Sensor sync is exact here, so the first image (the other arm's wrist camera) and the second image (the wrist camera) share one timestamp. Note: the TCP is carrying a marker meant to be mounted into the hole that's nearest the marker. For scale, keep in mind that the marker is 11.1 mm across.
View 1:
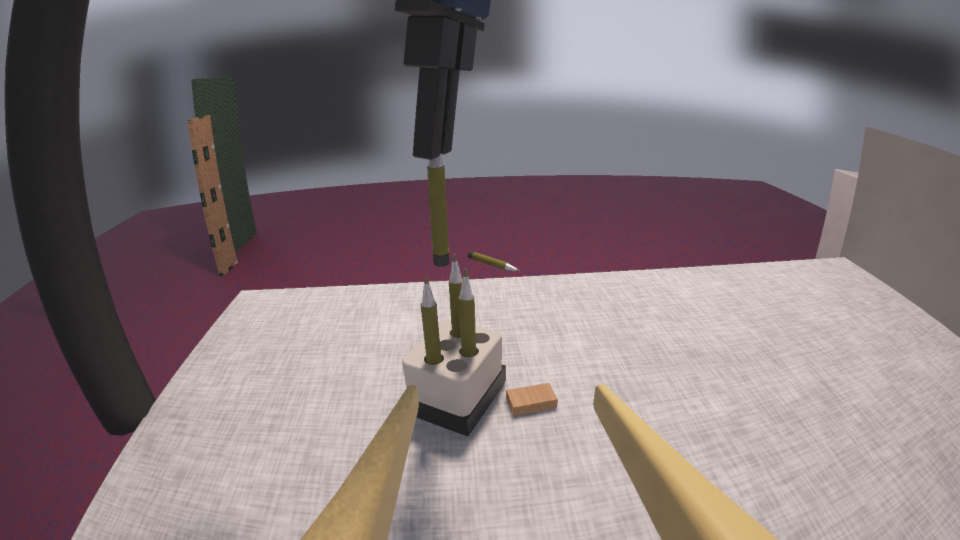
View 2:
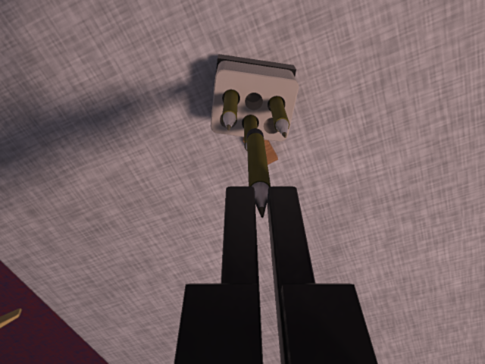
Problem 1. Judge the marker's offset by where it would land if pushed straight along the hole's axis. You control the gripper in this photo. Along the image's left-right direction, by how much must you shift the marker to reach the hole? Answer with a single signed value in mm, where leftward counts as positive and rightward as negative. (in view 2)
-1 mm
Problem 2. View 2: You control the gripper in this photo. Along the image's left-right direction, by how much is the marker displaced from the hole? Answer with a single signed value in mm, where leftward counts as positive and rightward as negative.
+1 mm
